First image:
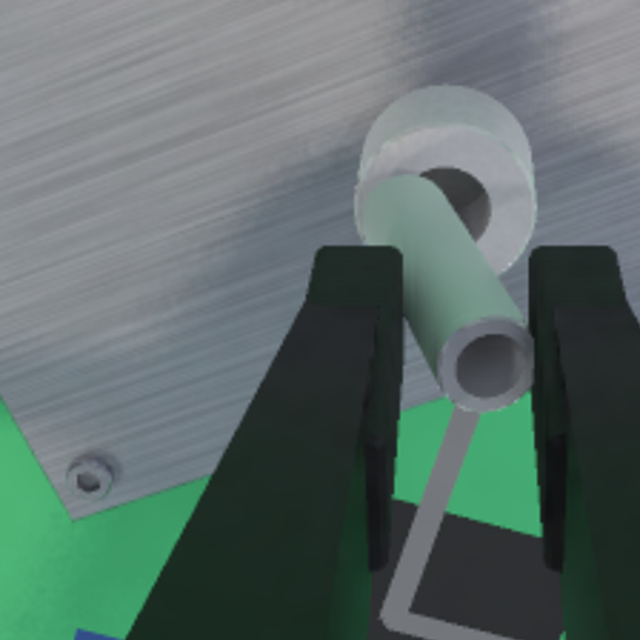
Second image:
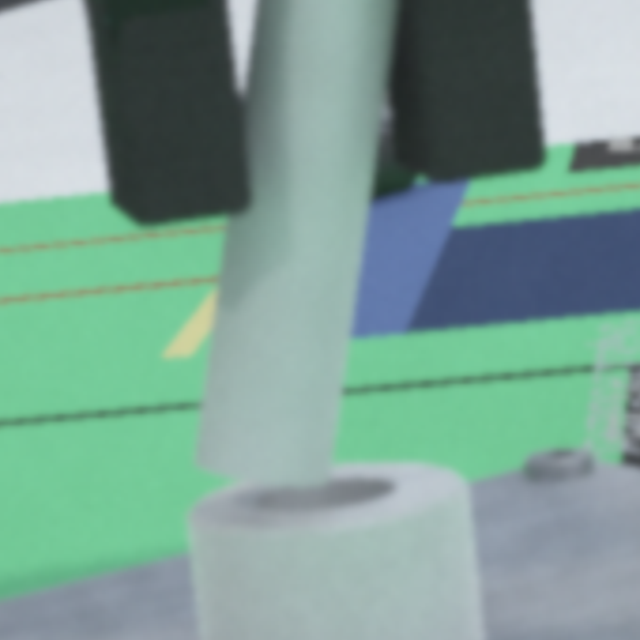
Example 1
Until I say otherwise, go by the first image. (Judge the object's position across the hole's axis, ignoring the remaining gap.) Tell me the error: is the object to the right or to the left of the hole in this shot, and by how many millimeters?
To the left, 3.9 millimeters

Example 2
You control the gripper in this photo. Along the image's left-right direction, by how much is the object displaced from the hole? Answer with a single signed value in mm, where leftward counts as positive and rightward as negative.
+3.9 mm

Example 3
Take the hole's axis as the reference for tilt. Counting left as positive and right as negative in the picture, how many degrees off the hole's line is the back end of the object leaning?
-14.5°
